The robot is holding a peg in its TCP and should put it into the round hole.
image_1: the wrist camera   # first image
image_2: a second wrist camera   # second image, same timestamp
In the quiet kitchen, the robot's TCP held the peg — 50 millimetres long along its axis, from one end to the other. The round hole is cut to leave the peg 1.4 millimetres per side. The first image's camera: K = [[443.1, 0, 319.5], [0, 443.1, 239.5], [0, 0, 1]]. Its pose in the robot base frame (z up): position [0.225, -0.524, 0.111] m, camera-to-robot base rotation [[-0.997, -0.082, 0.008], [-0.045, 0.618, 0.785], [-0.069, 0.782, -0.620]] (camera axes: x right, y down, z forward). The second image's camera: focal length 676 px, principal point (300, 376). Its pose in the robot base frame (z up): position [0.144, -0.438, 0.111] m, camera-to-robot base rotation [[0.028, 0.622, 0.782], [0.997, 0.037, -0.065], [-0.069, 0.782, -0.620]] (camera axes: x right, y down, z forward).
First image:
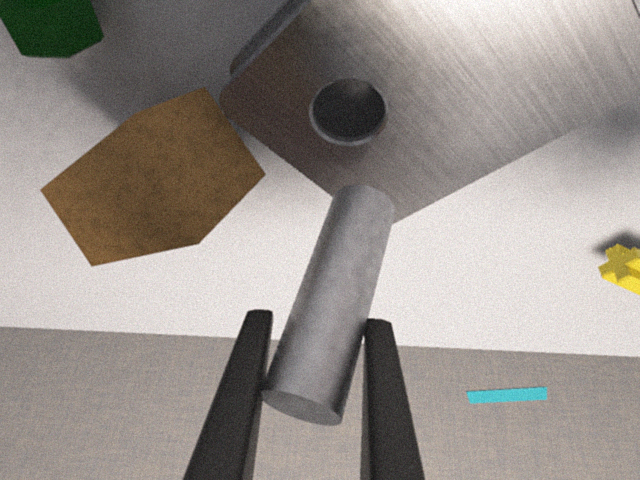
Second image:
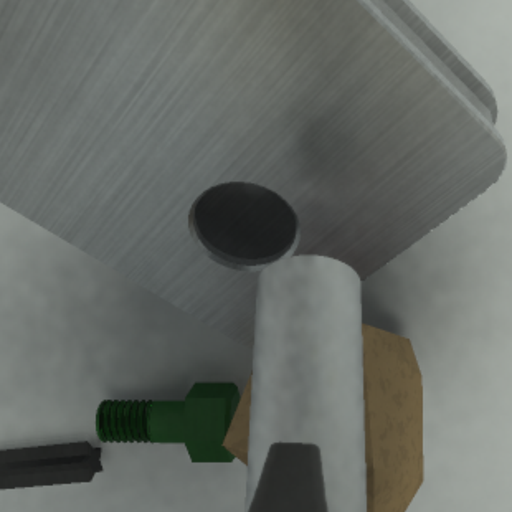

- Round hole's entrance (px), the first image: (348, 114)
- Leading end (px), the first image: (363, 207)
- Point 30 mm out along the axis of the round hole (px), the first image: (344, 201)
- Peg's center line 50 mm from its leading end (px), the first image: (300, 407)
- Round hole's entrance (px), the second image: (244, 229)
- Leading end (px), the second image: (308, 286)
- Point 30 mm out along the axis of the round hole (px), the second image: (220, 358)
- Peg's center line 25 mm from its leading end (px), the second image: (306, 440)
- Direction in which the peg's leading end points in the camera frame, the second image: [0.02, -0.90, 0.44]
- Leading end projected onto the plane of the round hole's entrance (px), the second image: (315, 206)
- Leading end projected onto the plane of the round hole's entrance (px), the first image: (363, 155)
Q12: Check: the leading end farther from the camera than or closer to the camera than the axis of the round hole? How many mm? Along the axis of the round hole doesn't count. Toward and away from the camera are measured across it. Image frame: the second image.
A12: Closer, 7 mm
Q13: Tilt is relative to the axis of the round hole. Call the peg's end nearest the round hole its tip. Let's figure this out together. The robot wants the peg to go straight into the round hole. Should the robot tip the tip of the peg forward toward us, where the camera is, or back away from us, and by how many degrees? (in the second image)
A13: Back away from us, 12 degrees.
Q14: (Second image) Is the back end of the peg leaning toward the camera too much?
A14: No
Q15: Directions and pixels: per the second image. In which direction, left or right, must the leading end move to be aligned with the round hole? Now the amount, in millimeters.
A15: Left, 12 mm
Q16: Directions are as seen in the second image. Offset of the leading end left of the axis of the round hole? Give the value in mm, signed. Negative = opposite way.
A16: -12
